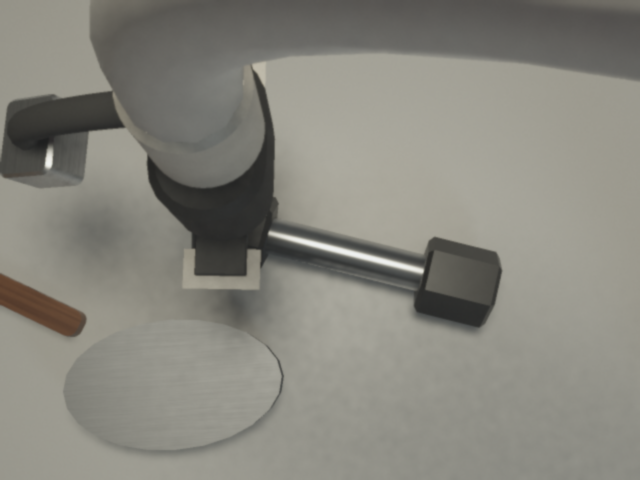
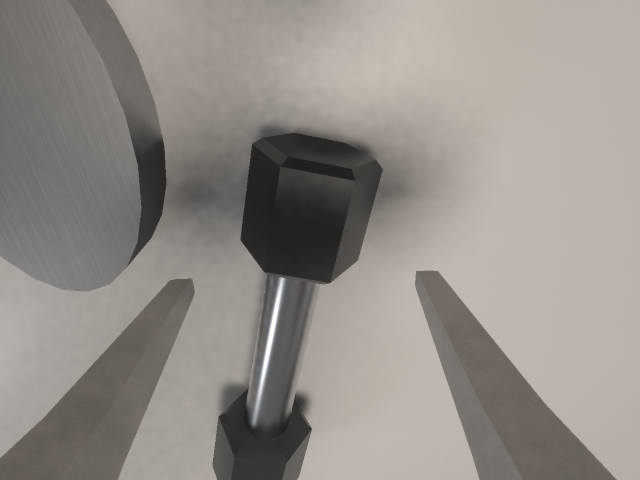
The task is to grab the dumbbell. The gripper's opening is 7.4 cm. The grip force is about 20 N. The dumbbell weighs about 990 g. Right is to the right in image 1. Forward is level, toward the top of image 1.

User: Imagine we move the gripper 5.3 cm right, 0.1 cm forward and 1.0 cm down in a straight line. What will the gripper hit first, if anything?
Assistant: Nothing
